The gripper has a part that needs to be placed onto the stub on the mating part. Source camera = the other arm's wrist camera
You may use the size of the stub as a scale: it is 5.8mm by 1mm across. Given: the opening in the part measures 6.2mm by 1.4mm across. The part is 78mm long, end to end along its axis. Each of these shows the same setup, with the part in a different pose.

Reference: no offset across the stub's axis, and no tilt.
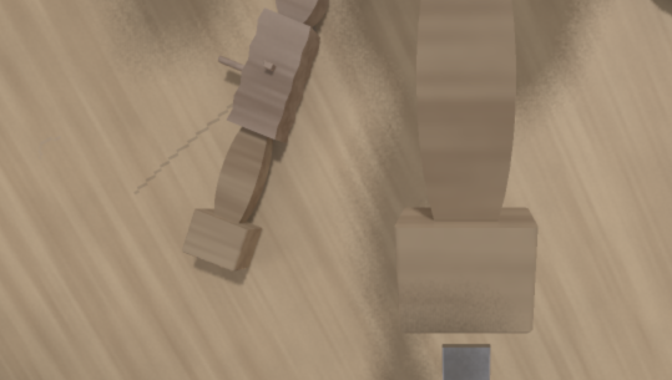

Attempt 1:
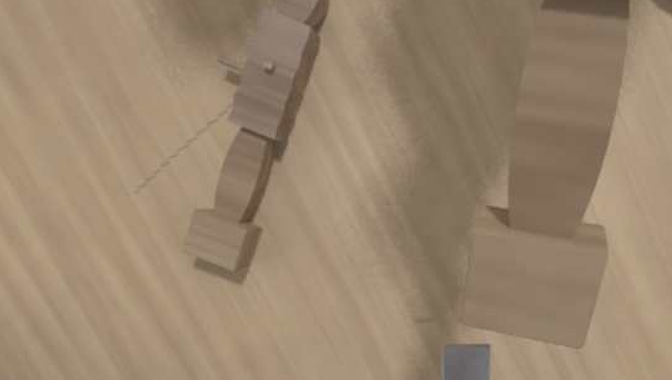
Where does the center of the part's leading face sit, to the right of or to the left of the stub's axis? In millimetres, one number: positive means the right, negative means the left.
+7
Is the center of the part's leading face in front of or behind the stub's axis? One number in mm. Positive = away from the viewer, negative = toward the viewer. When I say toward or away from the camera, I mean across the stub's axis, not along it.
+3
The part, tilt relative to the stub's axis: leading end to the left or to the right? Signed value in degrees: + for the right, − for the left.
-7
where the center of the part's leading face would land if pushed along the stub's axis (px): [523, 334]
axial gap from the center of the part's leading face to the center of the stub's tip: 2 mm

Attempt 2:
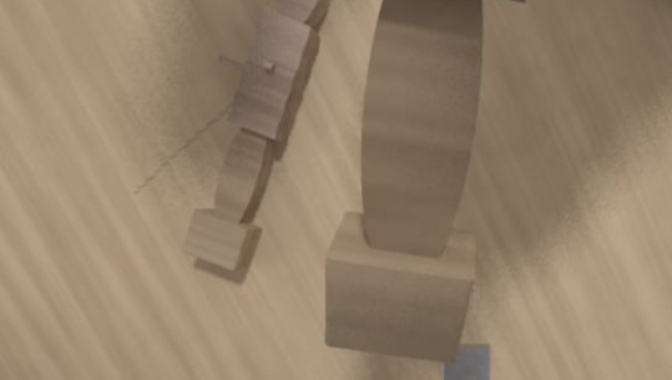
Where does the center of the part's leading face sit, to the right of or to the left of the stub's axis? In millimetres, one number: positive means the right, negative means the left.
-8
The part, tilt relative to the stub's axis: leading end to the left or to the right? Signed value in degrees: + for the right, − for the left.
-9
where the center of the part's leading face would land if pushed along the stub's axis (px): [397, 346]
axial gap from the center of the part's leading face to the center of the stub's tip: 2 mm

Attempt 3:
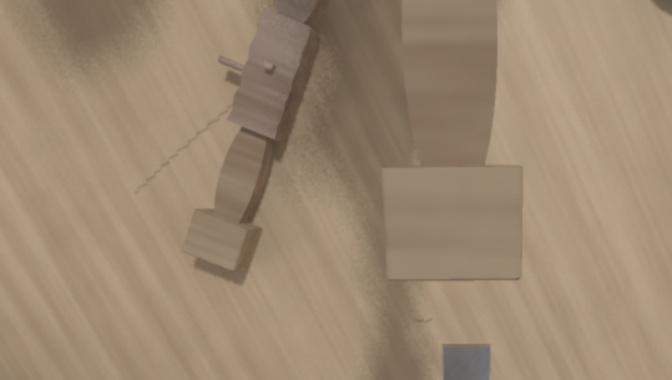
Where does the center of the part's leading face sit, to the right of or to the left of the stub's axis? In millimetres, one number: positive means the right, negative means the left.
-1
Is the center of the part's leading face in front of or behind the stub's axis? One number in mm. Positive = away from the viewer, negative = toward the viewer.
+1
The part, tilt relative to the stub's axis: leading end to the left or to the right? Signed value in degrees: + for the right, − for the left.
+1
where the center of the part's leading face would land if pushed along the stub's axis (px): [456, 341]
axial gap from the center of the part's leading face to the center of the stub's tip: 9 mm

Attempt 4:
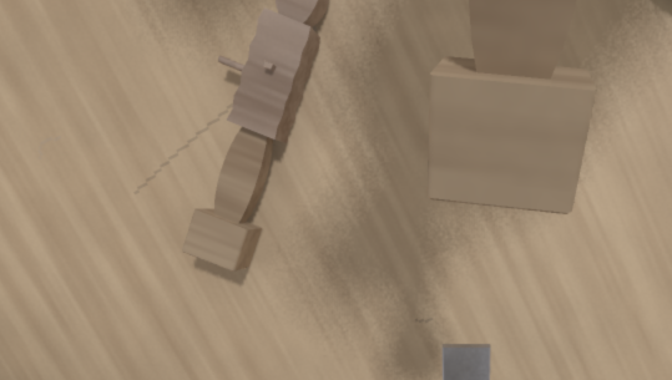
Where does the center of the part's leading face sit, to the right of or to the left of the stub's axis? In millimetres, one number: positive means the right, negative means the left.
+4
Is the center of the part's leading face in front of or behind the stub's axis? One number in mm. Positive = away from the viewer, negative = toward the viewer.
0
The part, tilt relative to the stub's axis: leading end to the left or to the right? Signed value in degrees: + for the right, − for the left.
-4
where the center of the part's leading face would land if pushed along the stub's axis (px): [497, 345]
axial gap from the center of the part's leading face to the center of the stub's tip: 19 mm

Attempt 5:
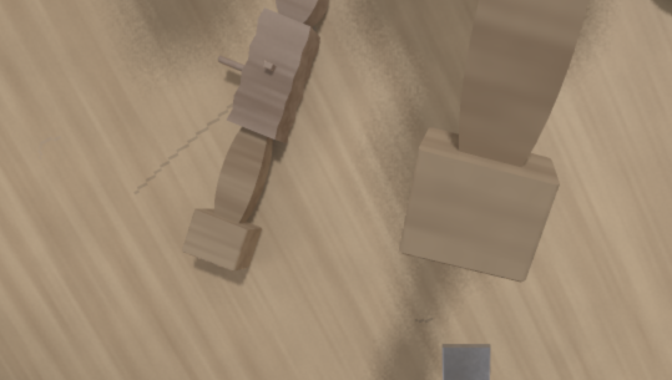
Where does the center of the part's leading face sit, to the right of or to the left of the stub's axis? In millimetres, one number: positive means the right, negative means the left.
0
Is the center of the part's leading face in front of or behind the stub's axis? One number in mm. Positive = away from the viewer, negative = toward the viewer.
+3
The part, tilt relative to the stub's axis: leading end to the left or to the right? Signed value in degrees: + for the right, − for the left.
-14
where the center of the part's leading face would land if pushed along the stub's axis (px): [464, 333]
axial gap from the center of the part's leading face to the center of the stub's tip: 11 mm

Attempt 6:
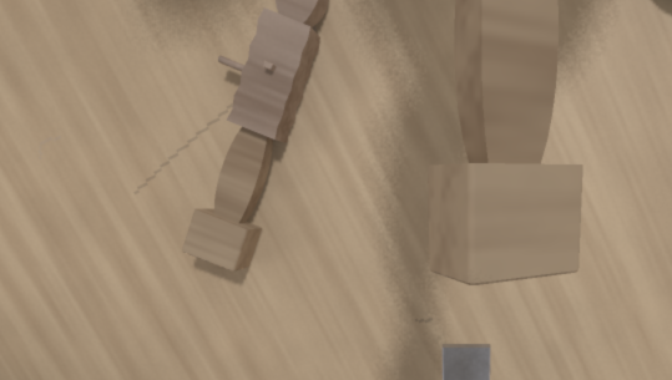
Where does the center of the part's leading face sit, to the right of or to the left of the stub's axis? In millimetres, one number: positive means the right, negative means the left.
+4
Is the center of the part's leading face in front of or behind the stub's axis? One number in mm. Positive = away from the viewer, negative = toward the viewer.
0
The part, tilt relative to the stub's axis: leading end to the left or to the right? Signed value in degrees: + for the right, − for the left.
+1
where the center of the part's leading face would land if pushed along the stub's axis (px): [501, 345]
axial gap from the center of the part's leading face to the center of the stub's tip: 9 mm

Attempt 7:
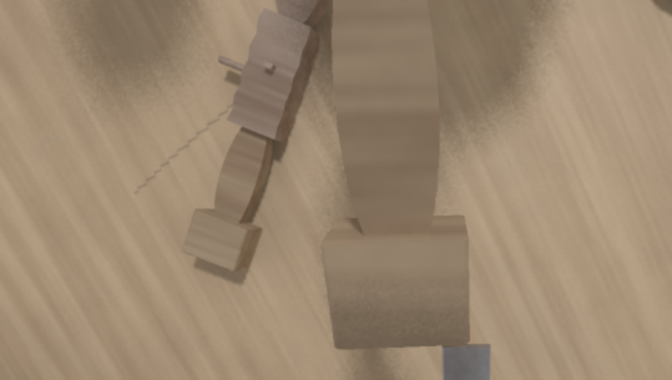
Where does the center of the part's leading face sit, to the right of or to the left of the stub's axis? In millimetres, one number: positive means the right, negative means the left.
-7
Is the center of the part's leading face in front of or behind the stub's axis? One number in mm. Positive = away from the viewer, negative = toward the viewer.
-1
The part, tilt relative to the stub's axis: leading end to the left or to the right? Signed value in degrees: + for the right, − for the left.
+1
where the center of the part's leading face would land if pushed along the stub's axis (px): [406, 350]
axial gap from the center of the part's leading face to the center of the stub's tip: 3 mm
